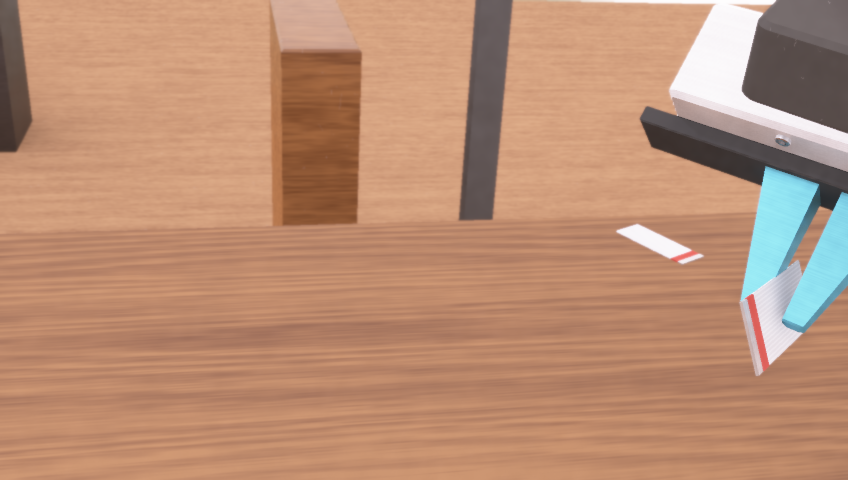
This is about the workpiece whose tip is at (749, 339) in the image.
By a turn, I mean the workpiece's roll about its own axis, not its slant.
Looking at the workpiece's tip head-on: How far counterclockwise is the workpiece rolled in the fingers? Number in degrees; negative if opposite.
31
